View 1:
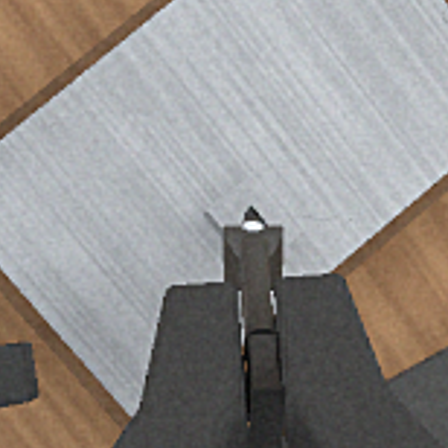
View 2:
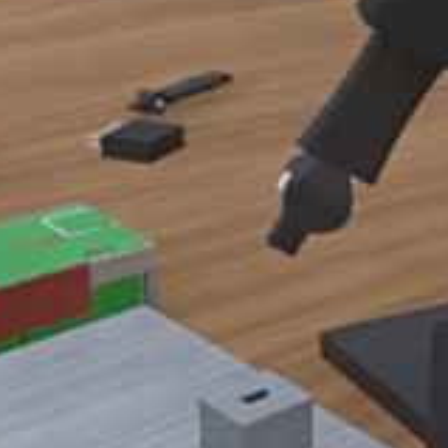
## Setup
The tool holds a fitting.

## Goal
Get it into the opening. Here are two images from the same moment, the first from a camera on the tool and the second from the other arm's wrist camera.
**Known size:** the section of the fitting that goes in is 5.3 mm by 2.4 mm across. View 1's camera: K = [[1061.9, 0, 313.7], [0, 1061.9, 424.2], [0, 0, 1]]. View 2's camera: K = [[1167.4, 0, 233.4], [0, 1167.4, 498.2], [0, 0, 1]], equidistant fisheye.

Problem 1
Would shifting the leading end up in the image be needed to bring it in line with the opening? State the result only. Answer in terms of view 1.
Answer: Yes

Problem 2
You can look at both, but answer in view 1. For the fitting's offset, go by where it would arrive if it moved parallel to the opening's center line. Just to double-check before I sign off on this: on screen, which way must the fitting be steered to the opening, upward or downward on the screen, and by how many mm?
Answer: Upward, 4.0 mm
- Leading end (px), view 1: (250, 229)
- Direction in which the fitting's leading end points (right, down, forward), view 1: [-0.08, -0.57, 0.82]
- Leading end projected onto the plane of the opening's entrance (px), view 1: (233, 241)
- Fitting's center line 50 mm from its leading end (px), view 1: (264, 397)
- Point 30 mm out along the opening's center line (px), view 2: (254, 226)
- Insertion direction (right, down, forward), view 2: [0.02, 0.82, 0.57]

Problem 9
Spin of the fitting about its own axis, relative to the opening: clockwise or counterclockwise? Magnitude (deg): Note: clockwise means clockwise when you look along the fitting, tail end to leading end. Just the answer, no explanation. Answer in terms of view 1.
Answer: Clockwise, 38°

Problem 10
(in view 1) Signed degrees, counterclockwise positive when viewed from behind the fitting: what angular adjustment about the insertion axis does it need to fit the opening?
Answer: +38
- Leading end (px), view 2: (280, 248)
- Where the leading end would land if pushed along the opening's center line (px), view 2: (280, 410)

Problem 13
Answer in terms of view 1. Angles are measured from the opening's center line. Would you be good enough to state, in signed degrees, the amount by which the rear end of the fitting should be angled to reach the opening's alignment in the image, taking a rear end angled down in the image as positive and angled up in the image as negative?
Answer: -29°
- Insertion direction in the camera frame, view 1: [-0.18, -0.10, 0.98]
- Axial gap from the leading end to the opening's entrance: 28.1 mm
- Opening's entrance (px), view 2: (256, 396)
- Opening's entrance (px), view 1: (255, 220)

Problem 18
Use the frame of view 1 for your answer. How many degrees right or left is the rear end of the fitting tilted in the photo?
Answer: 4° left.

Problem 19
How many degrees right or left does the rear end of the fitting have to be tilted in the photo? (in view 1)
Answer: 4° right.
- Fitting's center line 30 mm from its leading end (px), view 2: (386, 84)
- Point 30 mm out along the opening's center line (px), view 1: (278, 204)

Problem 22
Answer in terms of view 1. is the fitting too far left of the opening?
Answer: yes

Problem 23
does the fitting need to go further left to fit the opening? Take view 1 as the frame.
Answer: no

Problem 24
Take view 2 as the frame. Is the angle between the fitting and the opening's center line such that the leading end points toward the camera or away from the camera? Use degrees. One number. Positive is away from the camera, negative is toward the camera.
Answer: 5

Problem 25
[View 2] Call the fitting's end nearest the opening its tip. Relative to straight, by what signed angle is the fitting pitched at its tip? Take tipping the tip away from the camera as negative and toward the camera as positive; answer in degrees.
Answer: -5°
